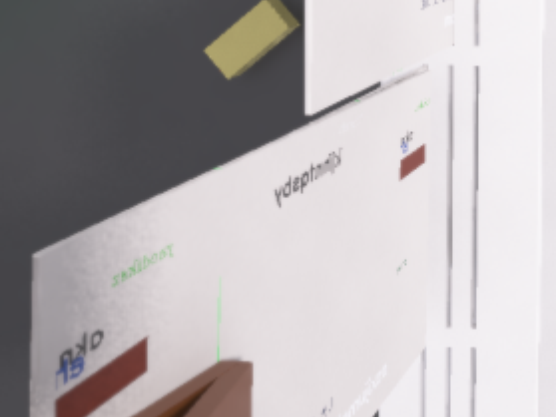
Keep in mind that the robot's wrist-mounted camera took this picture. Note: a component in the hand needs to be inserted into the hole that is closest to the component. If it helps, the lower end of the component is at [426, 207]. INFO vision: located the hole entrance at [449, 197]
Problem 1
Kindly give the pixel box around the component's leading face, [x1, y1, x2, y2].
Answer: [421, 76, 431, 338]
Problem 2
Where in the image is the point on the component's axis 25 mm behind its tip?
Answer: [364, 262]
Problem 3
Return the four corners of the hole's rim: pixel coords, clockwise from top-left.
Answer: [447, 70], [453, 70], [451, 322], [445, 322]
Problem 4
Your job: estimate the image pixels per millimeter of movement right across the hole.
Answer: 4.8
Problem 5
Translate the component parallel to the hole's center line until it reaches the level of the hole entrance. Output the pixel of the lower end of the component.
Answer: [441, 193]
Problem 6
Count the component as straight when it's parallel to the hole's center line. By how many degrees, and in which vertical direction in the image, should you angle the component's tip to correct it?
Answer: 2° up
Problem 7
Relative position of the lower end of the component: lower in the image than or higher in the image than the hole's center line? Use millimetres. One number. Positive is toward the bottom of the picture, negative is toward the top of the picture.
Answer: -0.8
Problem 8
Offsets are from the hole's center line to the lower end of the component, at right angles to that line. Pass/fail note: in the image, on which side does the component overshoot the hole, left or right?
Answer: Left
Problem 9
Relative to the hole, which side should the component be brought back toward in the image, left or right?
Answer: Right
